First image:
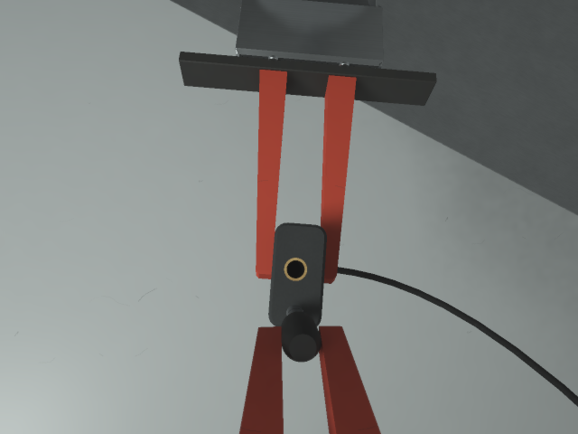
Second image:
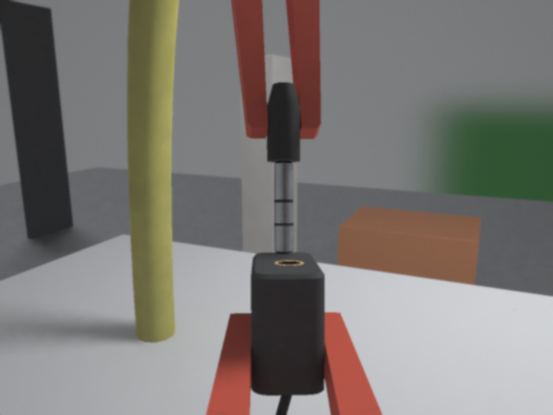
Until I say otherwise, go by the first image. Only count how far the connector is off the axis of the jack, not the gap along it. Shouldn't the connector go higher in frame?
Yes

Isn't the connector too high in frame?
No

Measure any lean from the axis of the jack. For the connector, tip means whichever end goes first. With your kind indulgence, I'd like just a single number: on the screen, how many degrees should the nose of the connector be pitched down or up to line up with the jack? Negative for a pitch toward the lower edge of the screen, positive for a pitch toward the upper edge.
-4°

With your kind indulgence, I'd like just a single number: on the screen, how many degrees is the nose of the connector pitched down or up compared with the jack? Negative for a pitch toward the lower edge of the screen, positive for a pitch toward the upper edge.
+4°
